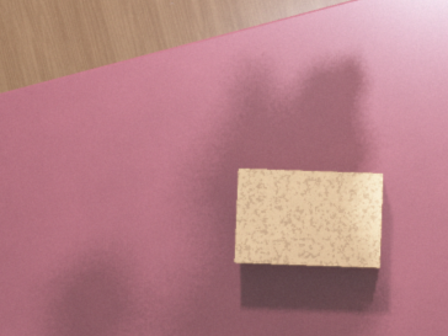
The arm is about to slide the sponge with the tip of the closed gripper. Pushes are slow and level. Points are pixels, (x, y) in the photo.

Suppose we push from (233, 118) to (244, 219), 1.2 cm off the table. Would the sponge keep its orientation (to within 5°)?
No
